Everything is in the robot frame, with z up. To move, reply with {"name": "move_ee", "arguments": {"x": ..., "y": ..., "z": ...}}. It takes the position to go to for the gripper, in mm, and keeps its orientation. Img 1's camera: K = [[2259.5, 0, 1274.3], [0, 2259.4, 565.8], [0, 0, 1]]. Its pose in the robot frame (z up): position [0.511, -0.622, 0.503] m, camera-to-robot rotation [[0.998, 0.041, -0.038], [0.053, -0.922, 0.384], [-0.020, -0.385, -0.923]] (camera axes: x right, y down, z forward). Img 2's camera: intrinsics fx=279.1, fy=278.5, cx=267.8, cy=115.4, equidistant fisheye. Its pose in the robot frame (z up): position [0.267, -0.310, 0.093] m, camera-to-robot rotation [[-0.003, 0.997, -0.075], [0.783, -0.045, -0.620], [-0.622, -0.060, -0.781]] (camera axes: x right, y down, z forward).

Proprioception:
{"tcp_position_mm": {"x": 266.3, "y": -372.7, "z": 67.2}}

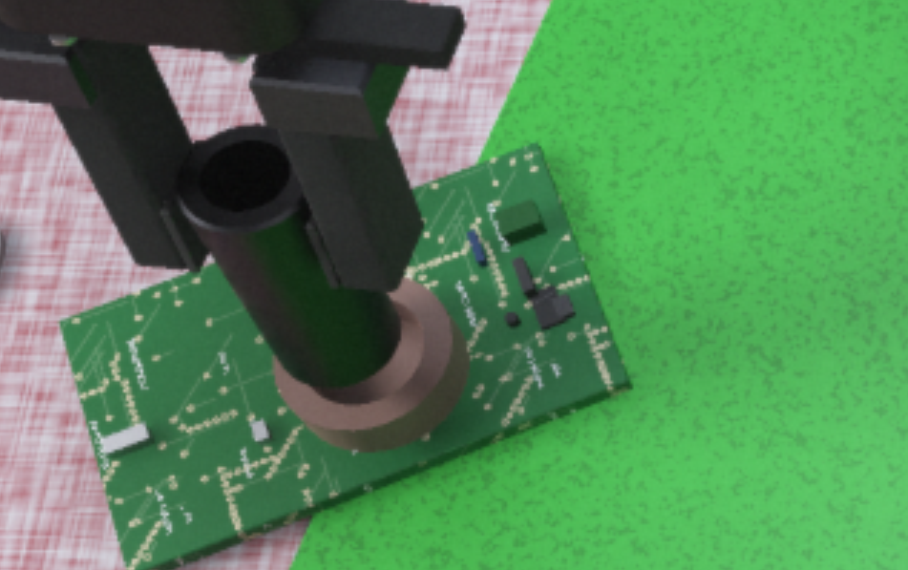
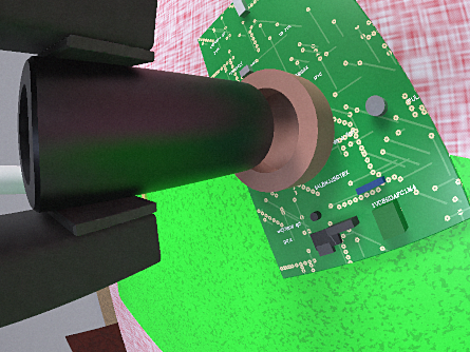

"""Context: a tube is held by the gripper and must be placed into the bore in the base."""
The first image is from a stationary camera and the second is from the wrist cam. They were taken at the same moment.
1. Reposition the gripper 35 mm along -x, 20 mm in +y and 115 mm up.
{"name": "move_ee", "arguments": {"x": 231.3, "y": -352.7, "z": 182.2}}
